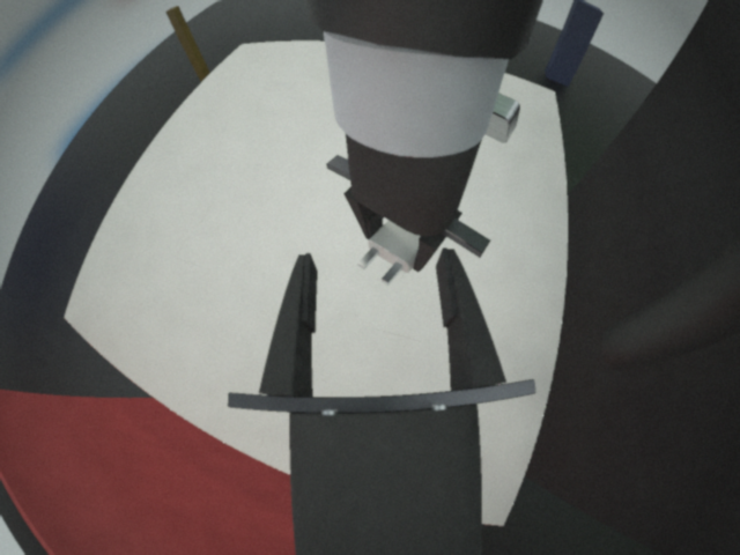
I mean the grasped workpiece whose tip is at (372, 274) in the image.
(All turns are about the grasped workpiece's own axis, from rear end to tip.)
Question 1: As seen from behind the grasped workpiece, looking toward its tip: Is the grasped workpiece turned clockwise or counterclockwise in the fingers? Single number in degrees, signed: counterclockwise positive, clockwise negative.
-6
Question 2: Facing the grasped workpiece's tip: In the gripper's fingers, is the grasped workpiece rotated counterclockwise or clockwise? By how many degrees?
Counterclockwise, 6°
